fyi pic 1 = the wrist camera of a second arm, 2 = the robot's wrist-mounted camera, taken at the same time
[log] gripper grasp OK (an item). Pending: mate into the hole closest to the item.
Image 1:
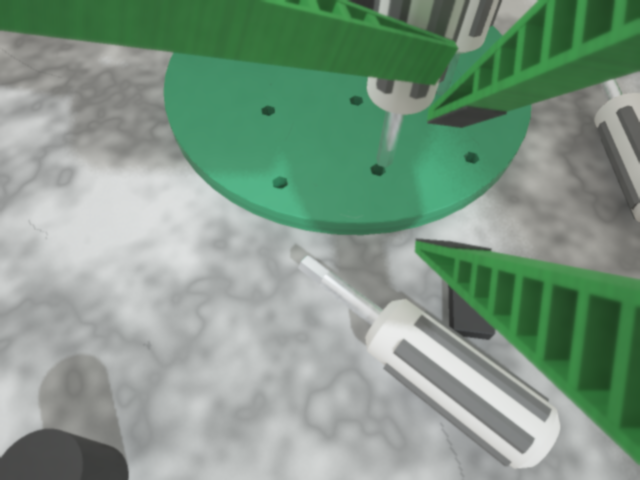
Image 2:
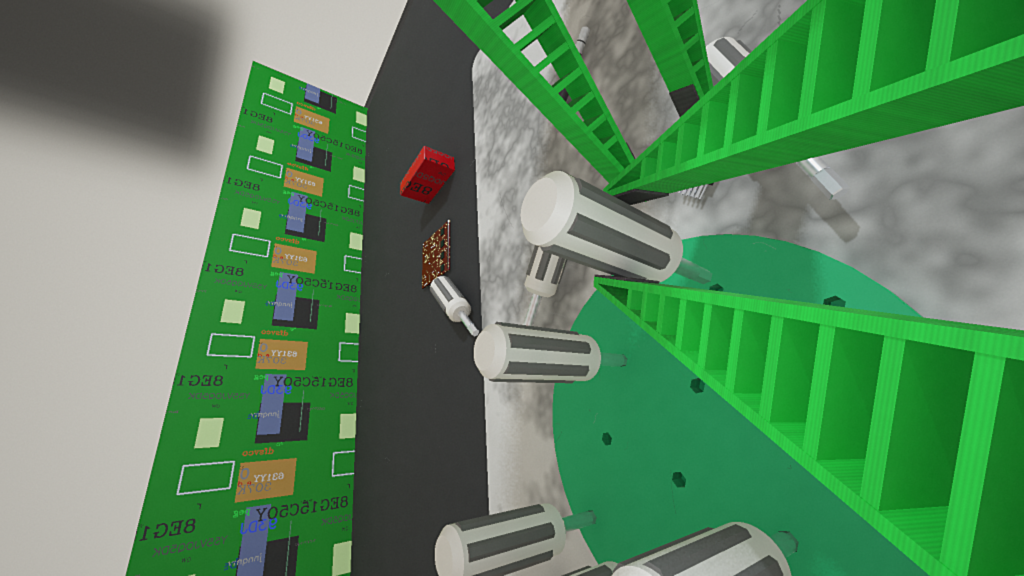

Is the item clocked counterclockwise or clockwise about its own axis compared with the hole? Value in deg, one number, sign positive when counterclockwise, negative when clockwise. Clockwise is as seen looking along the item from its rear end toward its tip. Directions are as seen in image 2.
0

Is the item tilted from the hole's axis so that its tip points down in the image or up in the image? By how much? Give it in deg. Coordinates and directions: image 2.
down, 3°

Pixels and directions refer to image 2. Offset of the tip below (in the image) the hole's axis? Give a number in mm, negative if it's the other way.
-4.3

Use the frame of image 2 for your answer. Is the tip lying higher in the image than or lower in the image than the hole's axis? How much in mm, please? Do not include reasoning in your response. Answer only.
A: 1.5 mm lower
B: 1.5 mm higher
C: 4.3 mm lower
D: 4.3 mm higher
D
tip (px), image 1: (384, 161)
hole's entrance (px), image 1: (377, 169)
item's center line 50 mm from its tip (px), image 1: (409, 49)
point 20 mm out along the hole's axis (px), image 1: (384, 134)
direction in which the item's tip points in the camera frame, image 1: [-0.02, 0.47, 0.88]
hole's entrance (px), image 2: (715, 291)
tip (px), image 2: (705, 277)
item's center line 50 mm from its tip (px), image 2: (629, 244)
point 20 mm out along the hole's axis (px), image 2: (690, 283)
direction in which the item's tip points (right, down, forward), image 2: [0.79, 0.20, 0.58]
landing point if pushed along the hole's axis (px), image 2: (717, 281)
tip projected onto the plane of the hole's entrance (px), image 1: (380, 178)
